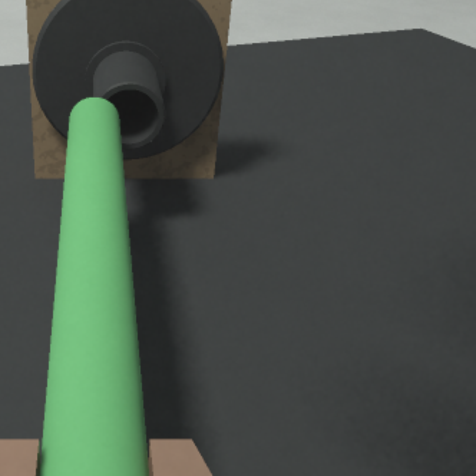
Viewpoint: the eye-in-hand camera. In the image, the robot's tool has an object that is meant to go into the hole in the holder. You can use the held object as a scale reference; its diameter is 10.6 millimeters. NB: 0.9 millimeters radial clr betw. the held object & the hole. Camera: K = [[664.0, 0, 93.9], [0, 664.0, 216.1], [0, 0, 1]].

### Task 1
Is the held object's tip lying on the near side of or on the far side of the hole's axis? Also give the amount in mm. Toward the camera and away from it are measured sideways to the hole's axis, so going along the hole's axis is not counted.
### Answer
near side, 1 mm

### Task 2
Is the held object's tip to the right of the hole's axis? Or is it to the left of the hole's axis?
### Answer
left

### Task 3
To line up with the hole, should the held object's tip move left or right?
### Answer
right

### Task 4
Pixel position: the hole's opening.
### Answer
[129, 117]

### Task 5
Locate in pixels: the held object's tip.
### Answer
[94, 121]

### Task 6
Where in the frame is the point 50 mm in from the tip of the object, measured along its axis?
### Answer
[94, 253]

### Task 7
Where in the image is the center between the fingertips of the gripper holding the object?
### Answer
[94, 455]

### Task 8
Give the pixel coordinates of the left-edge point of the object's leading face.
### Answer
[69, 122]

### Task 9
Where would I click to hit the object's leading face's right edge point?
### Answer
[119, 119]

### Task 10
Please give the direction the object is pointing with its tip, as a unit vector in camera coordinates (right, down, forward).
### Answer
[0.00, -0.51, 0.86]

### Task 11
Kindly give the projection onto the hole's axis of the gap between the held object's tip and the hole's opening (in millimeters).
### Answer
2 mm

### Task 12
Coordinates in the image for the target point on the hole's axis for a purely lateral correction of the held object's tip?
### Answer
[129, 121]

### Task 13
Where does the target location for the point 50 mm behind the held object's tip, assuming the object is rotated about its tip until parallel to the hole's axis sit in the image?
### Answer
[94, 253]

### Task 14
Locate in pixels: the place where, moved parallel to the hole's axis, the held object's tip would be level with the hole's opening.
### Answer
[94, 117]
